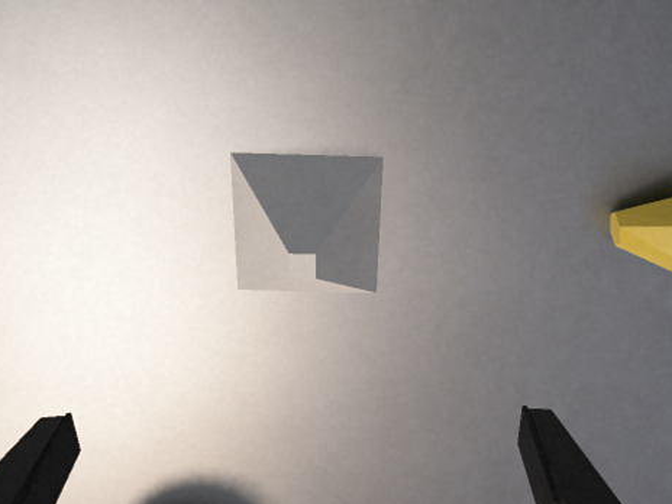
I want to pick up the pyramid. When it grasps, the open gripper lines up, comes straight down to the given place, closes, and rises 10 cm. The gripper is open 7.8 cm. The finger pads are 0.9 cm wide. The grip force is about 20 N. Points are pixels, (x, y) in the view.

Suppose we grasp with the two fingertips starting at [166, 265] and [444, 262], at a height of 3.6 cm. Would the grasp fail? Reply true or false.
true
